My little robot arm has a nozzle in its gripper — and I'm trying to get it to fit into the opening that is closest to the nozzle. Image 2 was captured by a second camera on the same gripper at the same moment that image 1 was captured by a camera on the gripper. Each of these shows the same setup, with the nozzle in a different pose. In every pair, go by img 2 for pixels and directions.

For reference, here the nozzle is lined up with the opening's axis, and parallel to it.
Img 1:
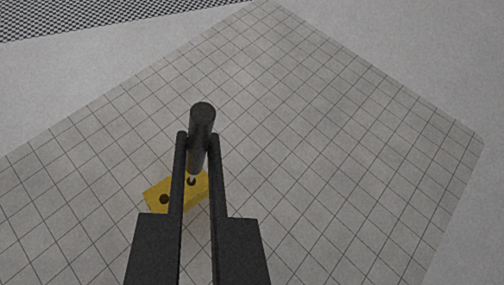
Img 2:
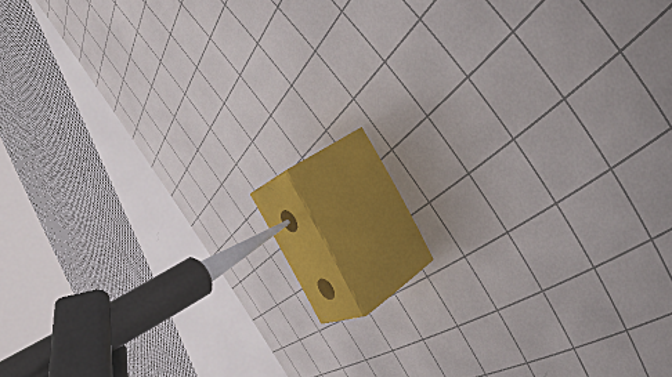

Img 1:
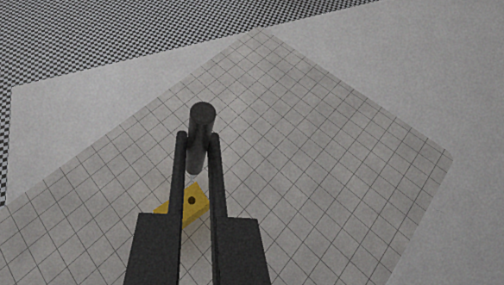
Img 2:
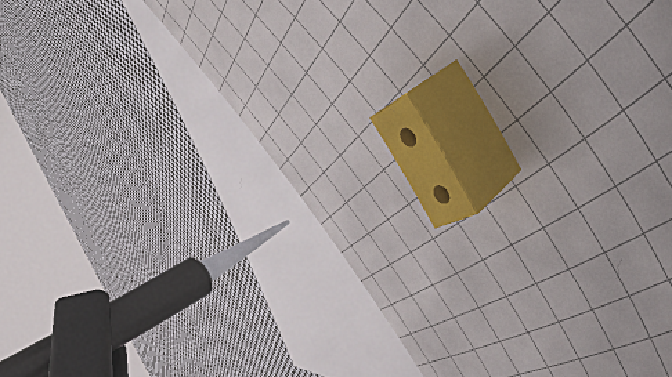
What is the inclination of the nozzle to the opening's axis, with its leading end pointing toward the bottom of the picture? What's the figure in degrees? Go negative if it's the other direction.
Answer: 2
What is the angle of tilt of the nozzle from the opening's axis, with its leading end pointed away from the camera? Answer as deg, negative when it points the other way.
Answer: 2
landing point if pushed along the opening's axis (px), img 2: (407, 137)

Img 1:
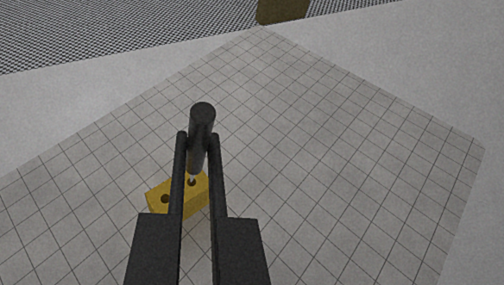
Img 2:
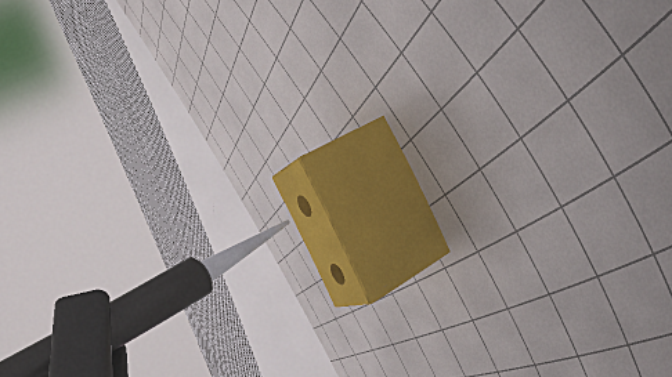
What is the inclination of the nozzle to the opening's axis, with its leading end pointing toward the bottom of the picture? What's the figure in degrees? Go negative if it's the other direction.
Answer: -3
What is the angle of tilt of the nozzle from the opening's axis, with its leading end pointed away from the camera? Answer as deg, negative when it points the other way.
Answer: 9
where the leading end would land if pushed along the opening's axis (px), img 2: (310, 210)

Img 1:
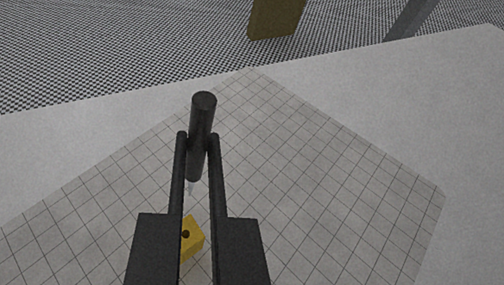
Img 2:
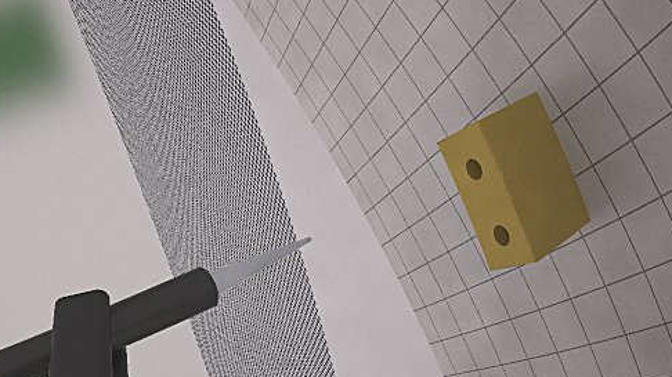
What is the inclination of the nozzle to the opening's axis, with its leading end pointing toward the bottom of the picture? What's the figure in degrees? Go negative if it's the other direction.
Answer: 0
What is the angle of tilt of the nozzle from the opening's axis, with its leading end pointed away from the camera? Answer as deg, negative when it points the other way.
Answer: 2
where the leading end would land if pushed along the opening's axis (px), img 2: (460, 163)

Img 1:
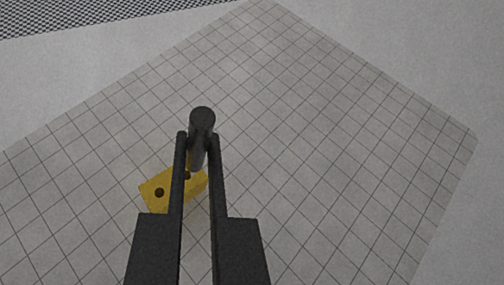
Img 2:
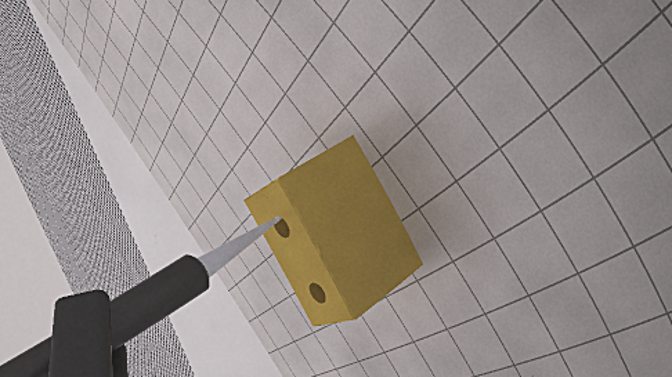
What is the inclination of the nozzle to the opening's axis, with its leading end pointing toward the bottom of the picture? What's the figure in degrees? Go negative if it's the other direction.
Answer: -2
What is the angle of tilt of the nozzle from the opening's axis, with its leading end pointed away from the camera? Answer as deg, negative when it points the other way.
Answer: 2
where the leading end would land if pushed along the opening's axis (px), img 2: (281, 216)

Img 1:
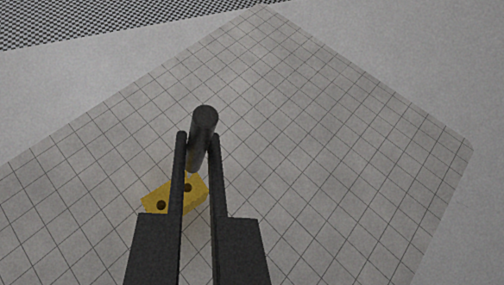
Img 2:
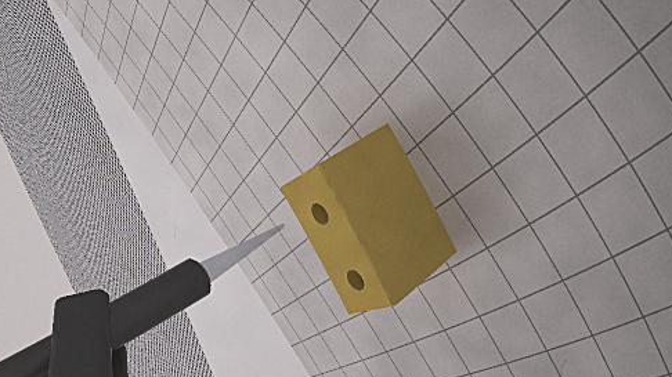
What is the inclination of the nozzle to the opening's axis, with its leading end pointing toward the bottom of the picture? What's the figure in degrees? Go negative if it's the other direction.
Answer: 0
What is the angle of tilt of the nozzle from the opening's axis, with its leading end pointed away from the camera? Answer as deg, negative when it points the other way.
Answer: 3
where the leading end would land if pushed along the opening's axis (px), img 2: (309, 209)
